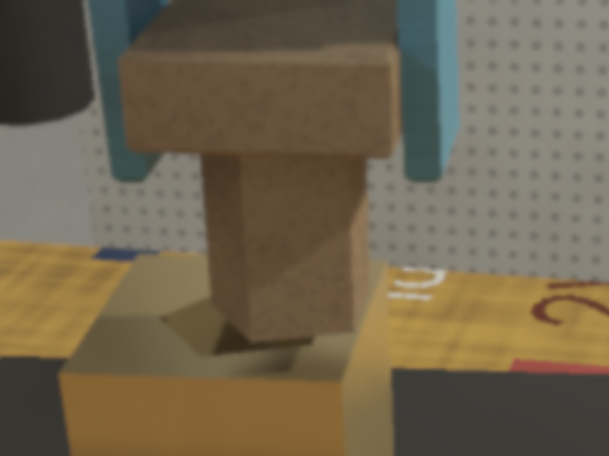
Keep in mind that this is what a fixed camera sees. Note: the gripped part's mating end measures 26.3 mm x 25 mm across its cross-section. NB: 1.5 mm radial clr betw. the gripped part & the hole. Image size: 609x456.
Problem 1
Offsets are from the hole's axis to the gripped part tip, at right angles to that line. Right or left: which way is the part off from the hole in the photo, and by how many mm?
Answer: Right, 7.7 mm
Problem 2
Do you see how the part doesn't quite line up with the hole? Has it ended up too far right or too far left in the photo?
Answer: It's ended up too far right.
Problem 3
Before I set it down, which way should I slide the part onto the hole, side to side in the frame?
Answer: Left
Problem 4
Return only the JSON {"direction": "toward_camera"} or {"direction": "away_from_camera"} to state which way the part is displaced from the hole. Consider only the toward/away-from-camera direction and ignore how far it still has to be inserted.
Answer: {"direction": "toward_camera"}
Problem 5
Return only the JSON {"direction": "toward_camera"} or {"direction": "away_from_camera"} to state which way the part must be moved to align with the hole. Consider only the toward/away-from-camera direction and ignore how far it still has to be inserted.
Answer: {"direction": "away_from_camera"}
